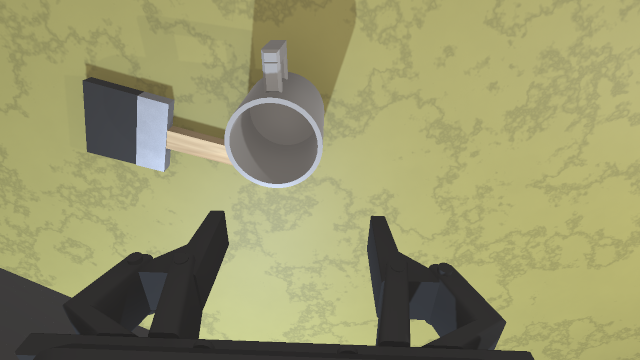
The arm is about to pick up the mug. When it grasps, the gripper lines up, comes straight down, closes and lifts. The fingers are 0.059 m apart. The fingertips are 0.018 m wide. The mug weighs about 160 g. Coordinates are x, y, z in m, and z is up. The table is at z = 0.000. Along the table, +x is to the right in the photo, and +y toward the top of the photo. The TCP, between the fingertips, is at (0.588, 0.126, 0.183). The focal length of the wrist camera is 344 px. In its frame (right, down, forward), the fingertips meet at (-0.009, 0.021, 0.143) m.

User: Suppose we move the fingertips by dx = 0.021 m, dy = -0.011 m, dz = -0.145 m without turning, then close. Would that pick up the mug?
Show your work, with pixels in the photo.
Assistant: Open fingertips: (302, 126) and (376, 128)
Their height above the table: 0.037 m
Way in: clear.
The fingers overlap it by 0.038 m from their tips.
Width at the pads: 0.006 m
Once gripped, the pads press on it about 10° from head-on.
Weight: about 160 g
Center of mass: (280, 116), 0.033 m horizontally from the middle of where it's gripped
The pads can hold that.
Answer: Yes.

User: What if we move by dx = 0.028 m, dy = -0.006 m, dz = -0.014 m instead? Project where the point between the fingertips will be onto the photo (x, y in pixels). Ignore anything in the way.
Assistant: (362, 223)

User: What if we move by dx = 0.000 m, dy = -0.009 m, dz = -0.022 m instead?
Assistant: (301, 217)

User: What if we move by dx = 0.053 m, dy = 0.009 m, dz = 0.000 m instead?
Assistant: (428, 215)

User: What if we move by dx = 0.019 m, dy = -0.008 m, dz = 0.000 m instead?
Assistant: (343, 245)

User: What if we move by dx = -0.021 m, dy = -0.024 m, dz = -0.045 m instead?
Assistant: (268, 213)

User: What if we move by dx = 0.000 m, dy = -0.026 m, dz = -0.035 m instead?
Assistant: (304, 227)

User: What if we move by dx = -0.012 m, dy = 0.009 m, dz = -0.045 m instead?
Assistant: (280, 161)
